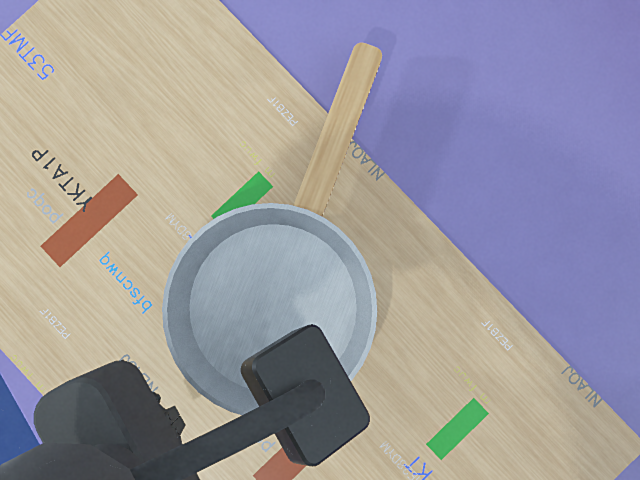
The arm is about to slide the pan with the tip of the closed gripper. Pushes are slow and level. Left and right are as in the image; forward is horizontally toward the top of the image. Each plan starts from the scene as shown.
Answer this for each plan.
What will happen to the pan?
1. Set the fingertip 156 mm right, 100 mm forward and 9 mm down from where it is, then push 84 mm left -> It slides, and turns counterclockwise by about 15° (seen from above).
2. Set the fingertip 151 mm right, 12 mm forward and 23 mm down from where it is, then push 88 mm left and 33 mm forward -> It slides, and turns clockwise by about 30° (seen from above).
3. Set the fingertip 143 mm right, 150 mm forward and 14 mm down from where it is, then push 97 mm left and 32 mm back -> It slides, and turns counterclockwise by about 35° (seen from above).
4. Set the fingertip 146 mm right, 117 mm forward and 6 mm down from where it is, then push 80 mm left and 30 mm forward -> It slides, and turns counterclockwise by about 35° (seen from above).
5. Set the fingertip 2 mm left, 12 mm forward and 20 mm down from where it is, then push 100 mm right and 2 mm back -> It slides, and turns counterclockwise by about 40° (seen from above).
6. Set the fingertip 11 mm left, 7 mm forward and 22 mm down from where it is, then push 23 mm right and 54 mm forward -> It slides, and turns clockwise by about 10° (seen from above).
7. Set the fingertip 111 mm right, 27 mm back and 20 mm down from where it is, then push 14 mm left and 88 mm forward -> It slides, and turns counterclockwise by about 5° (seen from above).
